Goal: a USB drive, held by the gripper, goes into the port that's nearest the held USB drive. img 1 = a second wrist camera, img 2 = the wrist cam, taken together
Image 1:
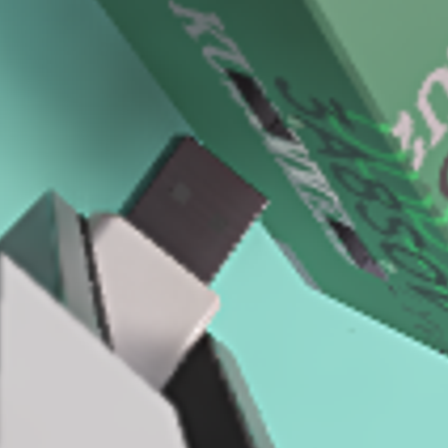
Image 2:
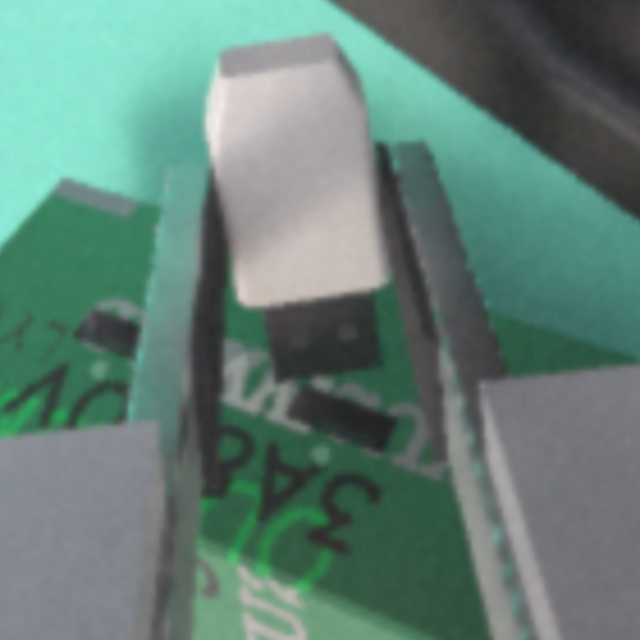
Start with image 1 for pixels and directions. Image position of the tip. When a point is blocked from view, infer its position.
(221, 166)

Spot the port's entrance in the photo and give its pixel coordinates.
(261, 106)

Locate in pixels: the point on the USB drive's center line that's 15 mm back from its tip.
(143, 276)

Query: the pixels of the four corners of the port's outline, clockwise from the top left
(221, 66), (254, 77), (299, 145), (267, 132)

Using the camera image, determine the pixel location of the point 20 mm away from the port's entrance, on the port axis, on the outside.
(151, 245)

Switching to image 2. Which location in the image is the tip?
(328, 361)

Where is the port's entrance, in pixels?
(341, 417)

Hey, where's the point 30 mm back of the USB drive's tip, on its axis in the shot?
(291, 136)

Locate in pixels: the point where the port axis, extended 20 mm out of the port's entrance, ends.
(327, 279)

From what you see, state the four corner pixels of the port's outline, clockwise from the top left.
(302, 382), (400, 418), (383, 455), (282, 417)

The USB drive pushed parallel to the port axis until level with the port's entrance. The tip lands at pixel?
(333, 415)

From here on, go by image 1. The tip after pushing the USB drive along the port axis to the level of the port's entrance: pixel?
(264, 111)

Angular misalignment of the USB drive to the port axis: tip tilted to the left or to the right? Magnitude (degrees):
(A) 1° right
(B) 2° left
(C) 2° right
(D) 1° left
B

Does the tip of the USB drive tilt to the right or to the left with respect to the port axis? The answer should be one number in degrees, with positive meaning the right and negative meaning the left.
-2

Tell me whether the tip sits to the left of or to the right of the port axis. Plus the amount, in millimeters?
Right, 1 mm

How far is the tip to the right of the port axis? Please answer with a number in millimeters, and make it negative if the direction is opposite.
1

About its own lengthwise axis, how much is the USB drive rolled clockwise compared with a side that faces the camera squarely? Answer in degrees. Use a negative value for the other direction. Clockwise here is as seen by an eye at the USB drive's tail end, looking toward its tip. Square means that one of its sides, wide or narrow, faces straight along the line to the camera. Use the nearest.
18

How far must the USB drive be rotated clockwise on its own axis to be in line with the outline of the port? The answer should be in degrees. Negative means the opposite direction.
31

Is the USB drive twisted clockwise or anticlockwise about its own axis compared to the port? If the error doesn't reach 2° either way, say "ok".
Anticlockwise

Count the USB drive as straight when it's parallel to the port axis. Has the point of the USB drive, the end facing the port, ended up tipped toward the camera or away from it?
Toward the camera

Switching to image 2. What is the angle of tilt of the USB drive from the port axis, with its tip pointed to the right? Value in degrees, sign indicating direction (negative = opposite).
3

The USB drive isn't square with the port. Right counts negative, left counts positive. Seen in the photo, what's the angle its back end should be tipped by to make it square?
-3°
